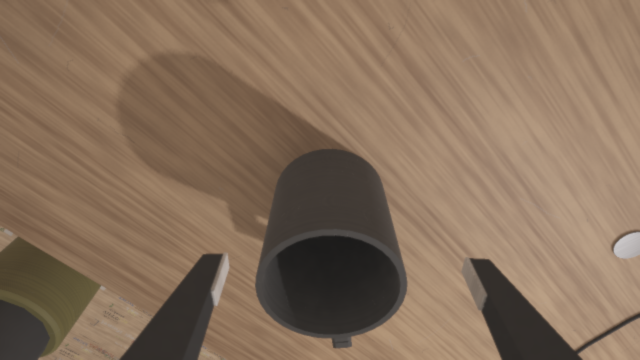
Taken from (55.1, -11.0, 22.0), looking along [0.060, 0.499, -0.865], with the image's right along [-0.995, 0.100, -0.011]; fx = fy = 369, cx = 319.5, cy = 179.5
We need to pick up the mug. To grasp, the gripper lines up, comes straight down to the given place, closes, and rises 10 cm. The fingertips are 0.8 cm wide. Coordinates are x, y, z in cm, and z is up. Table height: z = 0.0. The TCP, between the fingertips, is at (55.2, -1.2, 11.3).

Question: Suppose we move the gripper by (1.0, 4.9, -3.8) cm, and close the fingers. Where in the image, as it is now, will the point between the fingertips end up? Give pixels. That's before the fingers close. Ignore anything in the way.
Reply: (329, 282)

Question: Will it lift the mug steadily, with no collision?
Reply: Yes
